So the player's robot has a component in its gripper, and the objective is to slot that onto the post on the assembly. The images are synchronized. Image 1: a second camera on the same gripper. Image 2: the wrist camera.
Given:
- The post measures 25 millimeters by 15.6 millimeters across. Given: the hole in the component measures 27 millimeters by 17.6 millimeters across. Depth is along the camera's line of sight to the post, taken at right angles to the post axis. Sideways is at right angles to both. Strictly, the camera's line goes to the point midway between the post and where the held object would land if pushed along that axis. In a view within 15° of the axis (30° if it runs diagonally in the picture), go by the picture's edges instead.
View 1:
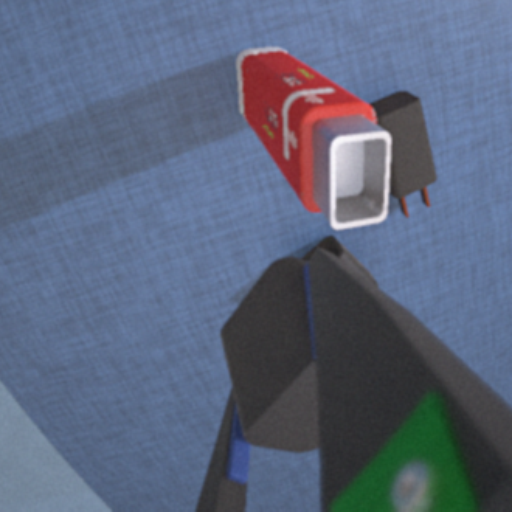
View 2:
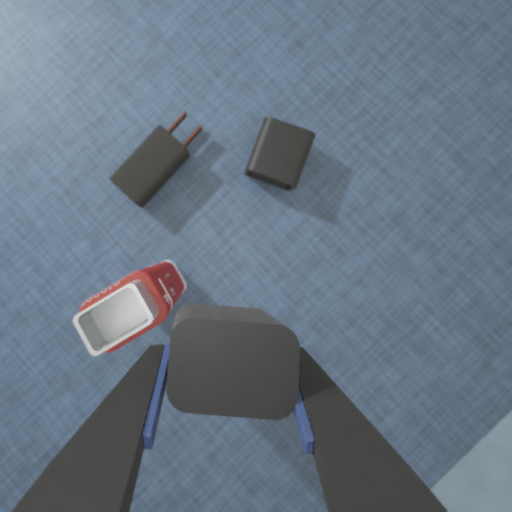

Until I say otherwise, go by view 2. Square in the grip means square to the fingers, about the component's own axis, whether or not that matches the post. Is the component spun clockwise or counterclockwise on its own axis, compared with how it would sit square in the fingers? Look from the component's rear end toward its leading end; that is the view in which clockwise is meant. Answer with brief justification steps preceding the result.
Across its leading end, its midline runs from (173, 336) to (271, 344)
Square in the fingers, that would run from (173, 340) to (271, 340)
So it's rolled about 5° clockwise
=> Clockwise
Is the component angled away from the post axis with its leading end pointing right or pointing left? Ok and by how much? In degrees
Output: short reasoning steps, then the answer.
Leading end at (222, 340)
30 mm back along its center line: (232, 365)
If it were straight, that would be at (224, 370)
The difference has a component of 7.9 px right
At about 4.08 px/mm, that's 7.9 / 4.08 = 1.9 mm
Its rear end leans asin(1.9 / 30) = 4° that way, so its leading end points left
=> 4 degrees left
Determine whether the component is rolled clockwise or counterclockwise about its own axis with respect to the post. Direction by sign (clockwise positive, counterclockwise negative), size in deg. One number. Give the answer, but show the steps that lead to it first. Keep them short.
Across its leading end, its midline runs from (173, 336) to (271, 344)
Matched to the post, that would run from (180, 366) to (263, 315)
So it's rolled about 35° clockwise
=> 35
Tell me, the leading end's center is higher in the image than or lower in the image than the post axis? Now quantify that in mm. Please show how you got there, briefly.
Leading end at (222, 340), post at (112, 319)
Gap along the axis ≈ 6.5 mm
Pushed straight on, it lands at (222, 335)
Its miss has a component of 15.1 px down in the image
Scale that way ≈ 3.01 px/mm
Offset = 15.1 / 3.01 = 5.0 mm
=> 5.0 mm lower
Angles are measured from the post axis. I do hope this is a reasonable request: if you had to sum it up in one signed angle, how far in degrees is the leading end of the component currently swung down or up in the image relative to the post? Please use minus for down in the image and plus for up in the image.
-2°
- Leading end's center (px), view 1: (279, 309)
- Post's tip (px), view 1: (360, 181)
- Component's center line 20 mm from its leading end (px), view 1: (301, 366)
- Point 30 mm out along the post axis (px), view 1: (417, 240)
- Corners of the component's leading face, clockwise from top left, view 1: (279, 249), (347, 277), (279, 359), (211, 338)
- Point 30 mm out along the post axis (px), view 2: (84, 340)
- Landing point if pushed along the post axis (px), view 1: (273, 295)
